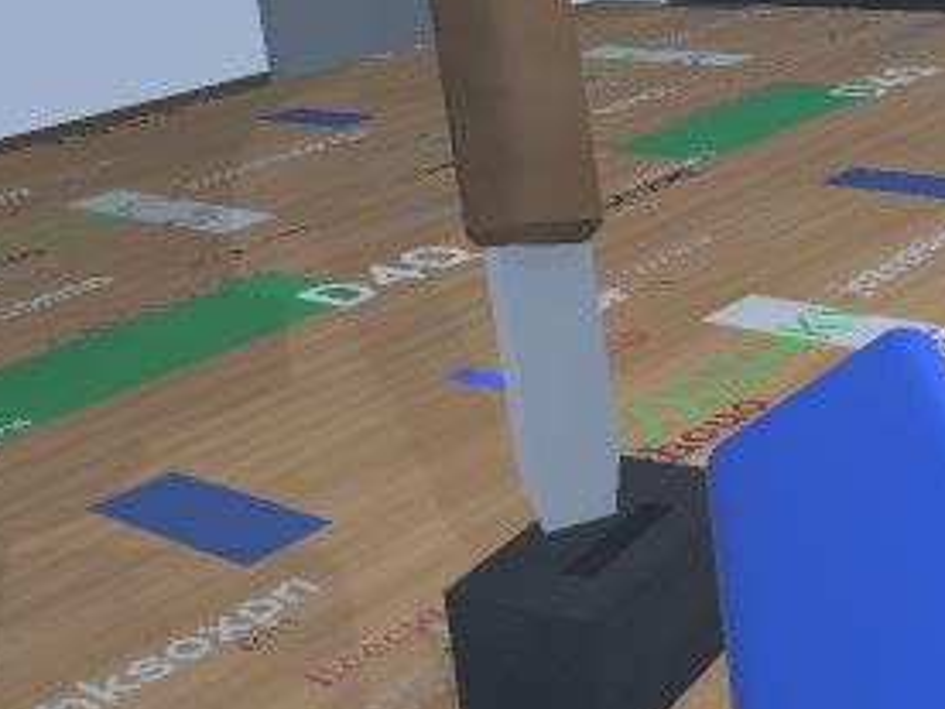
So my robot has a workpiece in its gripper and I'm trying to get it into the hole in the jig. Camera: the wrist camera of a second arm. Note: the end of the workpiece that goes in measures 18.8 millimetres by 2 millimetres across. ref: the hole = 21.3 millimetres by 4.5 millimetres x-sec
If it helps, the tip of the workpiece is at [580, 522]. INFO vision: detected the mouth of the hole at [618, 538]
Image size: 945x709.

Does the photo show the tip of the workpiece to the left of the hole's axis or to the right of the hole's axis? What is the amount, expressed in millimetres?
Left, 4 mm

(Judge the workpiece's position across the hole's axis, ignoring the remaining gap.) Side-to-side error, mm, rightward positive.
-4 mm

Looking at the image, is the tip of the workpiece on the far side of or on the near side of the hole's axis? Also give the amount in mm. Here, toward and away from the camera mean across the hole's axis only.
Near side, 9 mm

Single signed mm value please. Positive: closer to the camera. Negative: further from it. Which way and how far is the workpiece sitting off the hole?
9

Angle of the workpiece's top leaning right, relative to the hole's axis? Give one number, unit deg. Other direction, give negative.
-3

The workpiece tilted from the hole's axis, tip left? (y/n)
No

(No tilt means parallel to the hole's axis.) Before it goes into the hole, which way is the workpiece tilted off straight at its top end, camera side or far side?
Far side
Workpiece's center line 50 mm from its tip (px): [515, 96]
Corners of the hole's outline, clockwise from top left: [559, 572], [644, 501], [674, 507], [590, 579]
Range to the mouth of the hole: 20.8 cm
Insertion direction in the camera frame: [0.07, 0.90, 0.44]
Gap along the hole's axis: 7 mm
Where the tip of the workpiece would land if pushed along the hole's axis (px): [585, 574]
